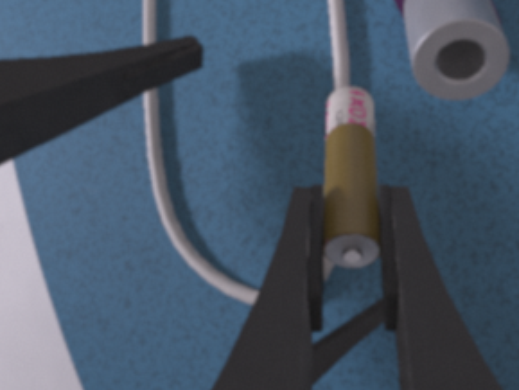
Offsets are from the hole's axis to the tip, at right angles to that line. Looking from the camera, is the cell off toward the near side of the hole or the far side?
Far side

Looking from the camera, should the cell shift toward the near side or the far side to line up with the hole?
Near side

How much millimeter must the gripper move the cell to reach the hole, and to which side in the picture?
27.1 mm to the right
